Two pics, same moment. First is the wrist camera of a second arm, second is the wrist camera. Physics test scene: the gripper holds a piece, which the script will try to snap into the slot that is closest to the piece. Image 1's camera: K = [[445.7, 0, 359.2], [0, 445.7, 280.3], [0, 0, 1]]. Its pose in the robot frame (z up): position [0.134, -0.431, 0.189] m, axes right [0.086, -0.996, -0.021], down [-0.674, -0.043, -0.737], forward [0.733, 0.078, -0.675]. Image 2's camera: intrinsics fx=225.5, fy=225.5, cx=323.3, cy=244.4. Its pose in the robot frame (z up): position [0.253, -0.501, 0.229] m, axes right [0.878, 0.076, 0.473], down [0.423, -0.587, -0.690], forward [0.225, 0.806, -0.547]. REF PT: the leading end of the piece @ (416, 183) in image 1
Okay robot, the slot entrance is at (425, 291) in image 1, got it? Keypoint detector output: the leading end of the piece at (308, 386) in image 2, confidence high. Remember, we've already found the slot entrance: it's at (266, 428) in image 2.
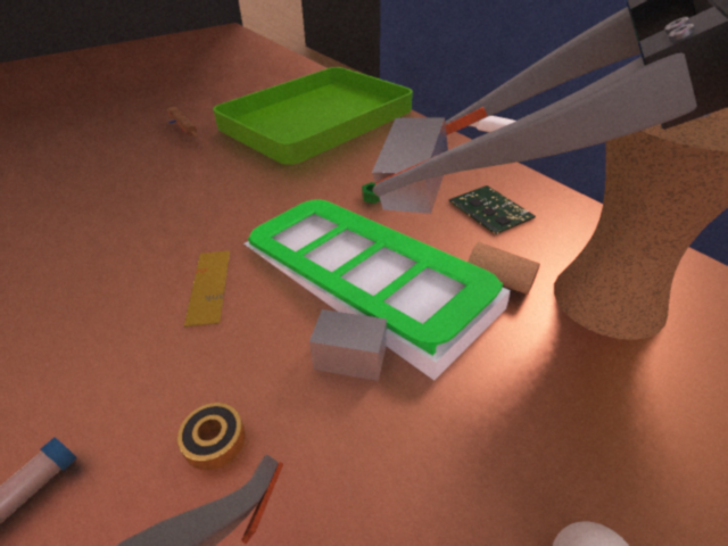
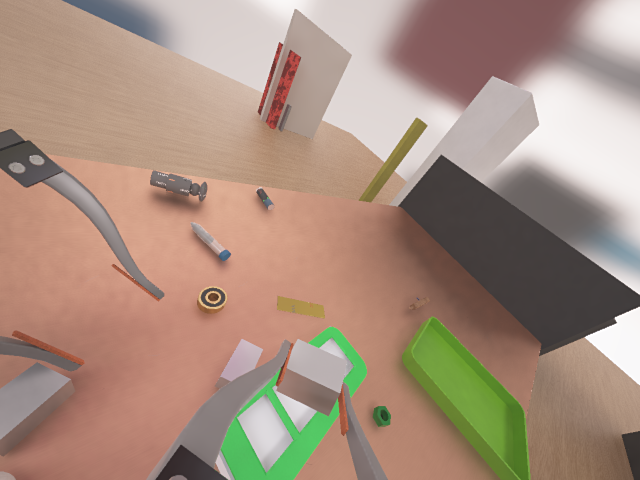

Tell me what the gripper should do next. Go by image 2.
Tilt the piece's tail end 16° right and 9° down in the image, pivoting on its leading end. Twist it 22° clockwise, as seen from its tail end. Move the piece 4.6 mm down in the image. Then slide it straight in.

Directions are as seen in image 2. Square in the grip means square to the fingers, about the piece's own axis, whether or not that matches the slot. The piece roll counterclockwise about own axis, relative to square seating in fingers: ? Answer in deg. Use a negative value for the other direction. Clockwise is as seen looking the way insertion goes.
-1

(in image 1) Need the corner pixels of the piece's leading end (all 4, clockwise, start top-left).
(404, 157), (449, 158), (431, 213), (383, 209)

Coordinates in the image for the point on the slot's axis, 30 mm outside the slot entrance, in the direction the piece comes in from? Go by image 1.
(425, 246)

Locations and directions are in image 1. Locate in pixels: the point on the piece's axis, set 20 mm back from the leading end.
(409, 148)

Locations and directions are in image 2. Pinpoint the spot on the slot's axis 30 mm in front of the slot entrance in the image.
(284, 415)

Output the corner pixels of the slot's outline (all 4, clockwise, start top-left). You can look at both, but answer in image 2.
(237, 417), (266, 392), (294, 439), (267, 473)

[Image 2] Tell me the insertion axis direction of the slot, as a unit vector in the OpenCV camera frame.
[-0.52, 0.70, 0.48]

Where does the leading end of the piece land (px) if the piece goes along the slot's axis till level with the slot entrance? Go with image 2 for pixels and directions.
(266, 420)

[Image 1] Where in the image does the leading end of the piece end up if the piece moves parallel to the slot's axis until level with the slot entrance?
(417, 293)

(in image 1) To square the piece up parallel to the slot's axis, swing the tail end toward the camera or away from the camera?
Away

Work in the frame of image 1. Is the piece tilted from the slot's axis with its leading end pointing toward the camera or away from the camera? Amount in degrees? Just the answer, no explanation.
Away, 16°
